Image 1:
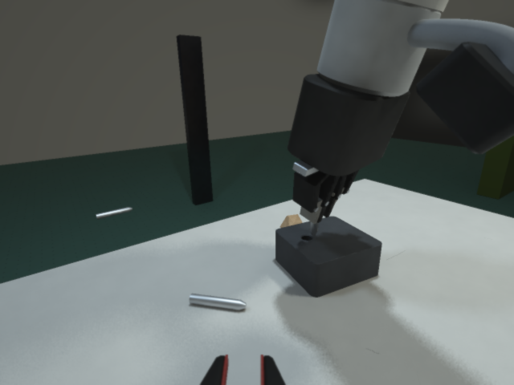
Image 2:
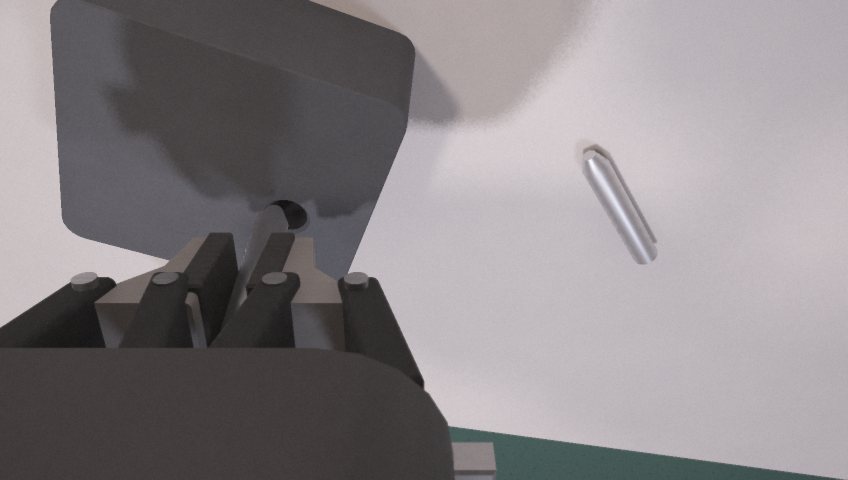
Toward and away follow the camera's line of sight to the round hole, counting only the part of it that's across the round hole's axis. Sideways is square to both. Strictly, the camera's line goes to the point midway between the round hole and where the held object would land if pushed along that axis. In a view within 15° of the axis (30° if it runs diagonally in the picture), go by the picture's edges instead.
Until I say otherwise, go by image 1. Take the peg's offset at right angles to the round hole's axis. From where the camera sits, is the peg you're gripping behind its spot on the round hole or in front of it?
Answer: In front
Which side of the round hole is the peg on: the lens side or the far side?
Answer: the lens side
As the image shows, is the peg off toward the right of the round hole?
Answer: Yes
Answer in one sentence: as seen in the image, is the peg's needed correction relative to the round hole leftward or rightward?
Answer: Its needed correction is leftward.
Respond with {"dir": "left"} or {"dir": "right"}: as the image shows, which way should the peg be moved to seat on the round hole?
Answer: {"dir": "left"}
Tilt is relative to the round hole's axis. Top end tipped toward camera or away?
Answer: toward
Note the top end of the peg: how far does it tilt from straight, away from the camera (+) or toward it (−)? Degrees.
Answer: -4°
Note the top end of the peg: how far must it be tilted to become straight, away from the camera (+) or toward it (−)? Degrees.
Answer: 4°
